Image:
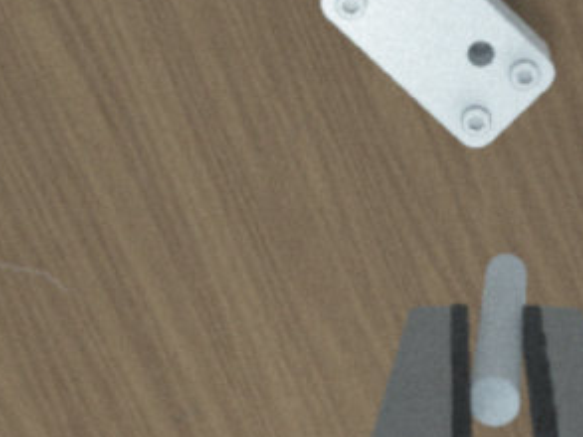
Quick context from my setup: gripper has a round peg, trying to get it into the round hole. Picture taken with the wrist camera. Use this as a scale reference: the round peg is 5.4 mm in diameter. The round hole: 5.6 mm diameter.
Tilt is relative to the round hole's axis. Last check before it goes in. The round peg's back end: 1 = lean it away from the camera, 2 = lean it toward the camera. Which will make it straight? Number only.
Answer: 1
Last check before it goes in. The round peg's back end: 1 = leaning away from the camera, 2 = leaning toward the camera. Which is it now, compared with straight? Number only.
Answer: 2
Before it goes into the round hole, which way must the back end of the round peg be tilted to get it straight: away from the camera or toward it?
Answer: The back end must be tilted 6° away from the camera.
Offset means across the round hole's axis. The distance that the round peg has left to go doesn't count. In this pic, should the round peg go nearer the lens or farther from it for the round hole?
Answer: Nearer
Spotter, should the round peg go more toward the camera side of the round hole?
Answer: Yes
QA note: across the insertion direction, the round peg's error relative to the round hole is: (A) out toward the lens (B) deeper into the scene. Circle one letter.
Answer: B
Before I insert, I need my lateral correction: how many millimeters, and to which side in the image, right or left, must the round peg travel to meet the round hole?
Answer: 1 mm, left
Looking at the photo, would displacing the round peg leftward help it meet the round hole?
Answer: Yes
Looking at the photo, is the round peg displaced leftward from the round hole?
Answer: No
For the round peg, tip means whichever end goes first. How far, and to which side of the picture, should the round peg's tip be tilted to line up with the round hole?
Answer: 4° to the left
